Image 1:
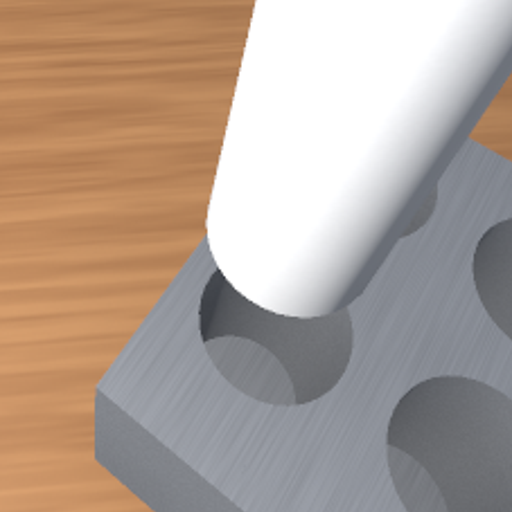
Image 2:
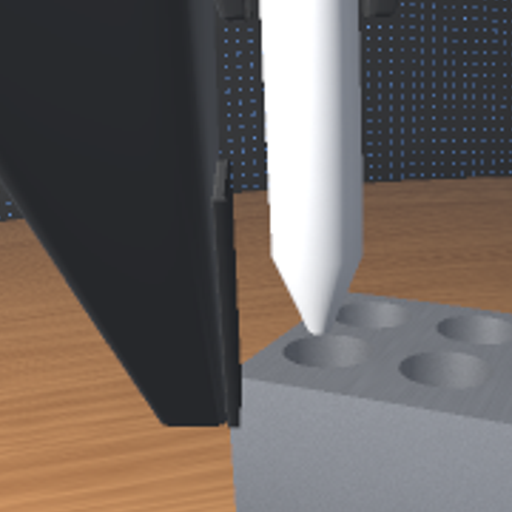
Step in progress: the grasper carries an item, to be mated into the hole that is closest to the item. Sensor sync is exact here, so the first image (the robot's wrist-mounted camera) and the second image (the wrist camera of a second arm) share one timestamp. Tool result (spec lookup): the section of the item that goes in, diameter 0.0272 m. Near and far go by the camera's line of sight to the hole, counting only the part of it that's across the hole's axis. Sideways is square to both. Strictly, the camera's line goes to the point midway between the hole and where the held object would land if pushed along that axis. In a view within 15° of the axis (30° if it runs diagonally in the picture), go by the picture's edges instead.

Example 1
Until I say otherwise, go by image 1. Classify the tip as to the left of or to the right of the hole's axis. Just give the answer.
left
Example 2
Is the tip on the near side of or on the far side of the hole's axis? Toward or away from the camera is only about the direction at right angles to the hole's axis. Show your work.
Image 1: tip at [268, 285], hole at [275, 322]
Image 2: tip at [319, 330], hole at [328, 350]
Let g be the gap along the axis, d the offset away from image 1's camera, and s the offset to the right in image 1
s ≈ -3.9 mm
In image 1 it looks 4.9 mm out along the axis: 0.35 g + 0.94 d + 0.03 s = 4.9
In image 2 it looks 6.2 mm out along the axis: 0.93 g + 0.34 d - 0.11 s = 6.2
Solving: g = 4.9 mm, d = 3.5 mm
Answer: far side
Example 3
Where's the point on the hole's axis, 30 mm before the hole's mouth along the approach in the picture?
[307, 260]
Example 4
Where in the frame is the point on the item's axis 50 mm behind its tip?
[324, 154]
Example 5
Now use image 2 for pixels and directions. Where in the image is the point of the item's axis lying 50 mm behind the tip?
[315, 169]
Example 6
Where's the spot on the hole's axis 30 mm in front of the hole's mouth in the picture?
[327, 255]
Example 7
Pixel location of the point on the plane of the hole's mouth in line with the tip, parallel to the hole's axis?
[319, 345]
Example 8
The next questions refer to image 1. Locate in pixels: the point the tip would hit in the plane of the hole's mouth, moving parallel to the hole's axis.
[264, 295]
